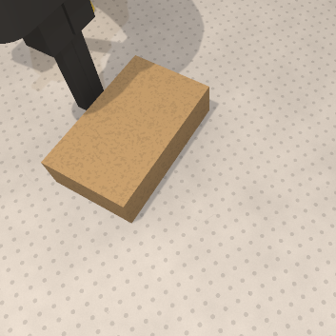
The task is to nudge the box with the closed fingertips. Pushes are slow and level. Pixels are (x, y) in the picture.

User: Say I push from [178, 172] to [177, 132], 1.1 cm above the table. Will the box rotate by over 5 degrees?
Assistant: Yes

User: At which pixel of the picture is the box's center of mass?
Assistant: [133, 133]

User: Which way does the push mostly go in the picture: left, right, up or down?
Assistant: up
